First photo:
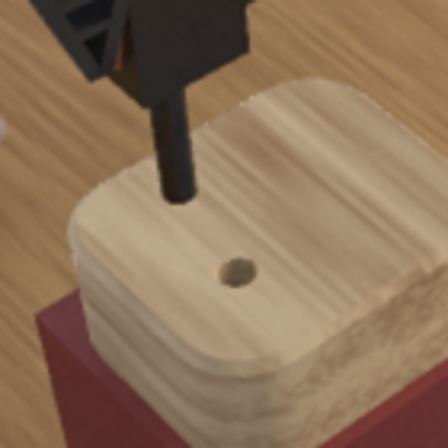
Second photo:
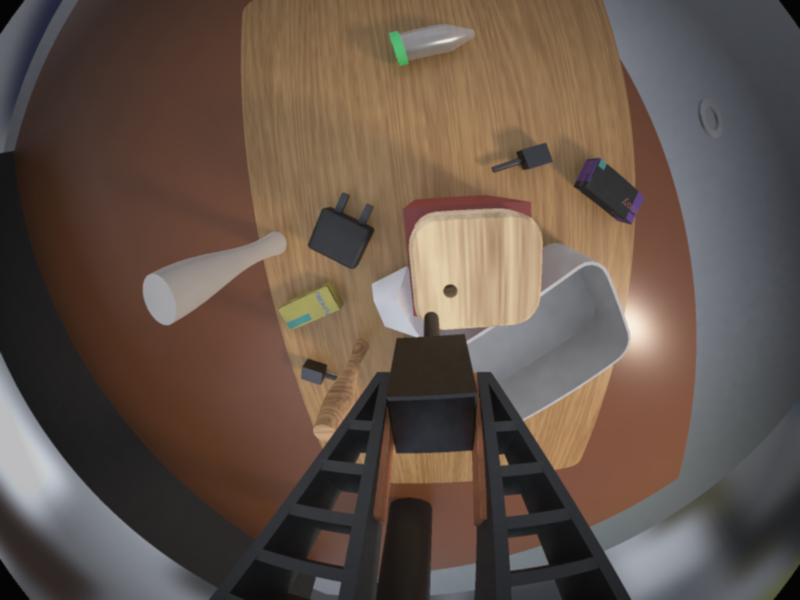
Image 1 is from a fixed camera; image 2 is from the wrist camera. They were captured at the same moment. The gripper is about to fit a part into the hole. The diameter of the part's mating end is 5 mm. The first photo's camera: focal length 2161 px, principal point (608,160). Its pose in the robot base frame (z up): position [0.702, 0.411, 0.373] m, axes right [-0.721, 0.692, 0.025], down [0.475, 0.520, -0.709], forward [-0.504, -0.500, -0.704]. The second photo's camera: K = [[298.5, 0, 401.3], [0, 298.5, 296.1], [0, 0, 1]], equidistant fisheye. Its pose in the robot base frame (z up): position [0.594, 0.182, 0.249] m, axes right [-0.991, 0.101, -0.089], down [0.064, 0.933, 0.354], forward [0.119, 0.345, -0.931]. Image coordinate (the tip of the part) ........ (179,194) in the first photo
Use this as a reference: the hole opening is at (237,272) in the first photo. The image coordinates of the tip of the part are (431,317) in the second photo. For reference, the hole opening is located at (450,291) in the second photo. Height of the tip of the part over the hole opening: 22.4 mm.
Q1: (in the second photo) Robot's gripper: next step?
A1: Move the part 7.8 mm right and 0.6 mm closer to the camera. Then slide it straight in.
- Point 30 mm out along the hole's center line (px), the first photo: (216,124)
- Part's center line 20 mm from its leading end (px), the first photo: (165,88)
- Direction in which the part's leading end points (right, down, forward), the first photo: [-0.04, 0.70, 0.71]
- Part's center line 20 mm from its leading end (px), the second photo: (432,349)
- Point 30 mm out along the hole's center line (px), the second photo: (456,323)
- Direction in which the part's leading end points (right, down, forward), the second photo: [0.08, -0.37, 0.93]
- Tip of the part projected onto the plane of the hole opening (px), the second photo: (431,294)
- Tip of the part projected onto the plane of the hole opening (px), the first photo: (197,302)
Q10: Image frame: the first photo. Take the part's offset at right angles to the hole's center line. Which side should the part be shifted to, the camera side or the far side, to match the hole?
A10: The far side, 4.7 mm.
